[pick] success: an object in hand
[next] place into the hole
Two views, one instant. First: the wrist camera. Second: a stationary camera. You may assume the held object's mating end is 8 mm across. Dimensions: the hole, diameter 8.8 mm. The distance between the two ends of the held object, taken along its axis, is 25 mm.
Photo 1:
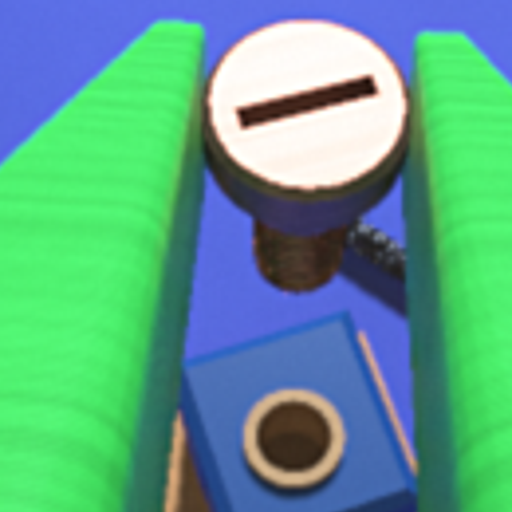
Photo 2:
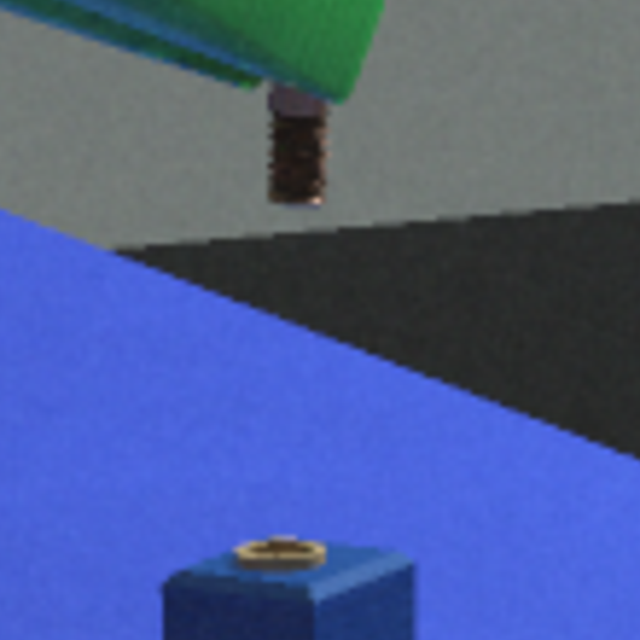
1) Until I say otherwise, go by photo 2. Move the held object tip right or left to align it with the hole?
left

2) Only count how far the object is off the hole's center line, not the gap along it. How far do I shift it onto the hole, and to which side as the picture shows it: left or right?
2.9 mm to the left

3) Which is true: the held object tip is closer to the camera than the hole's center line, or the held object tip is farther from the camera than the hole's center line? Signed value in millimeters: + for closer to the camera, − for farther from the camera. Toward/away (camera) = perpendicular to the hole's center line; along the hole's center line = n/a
-2.8

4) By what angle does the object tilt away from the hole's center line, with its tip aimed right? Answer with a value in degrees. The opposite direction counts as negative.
-2
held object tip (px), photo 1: (297, 254)
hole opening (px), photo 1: (293, 436)
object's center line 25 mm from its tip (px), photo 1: (307, 103)
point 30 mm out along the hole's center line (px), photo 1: (298, 354)
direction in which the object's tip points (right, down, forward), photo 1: [-0.05, 0.59, 0.80]
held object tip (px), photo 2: (296, 202)
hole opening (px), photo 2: (280, 549)
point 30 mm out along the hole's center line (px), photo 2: (276, 320)
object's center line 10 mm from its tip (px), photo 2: (298, 124)
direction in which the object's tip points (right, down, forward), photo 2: [-0.03, 0.98, 0.18]
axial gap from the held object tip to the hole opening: 44.9 mm
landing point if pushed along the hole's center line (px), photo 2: (302, 544)
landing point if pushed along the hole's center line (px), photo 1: (291, 403)

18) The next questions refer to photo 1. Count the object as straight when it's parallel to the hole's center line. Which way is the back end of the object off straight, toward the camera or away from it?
Away from the camera, by 3°.

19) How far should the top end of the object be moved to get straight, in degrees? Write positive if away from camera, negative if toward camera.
-3°
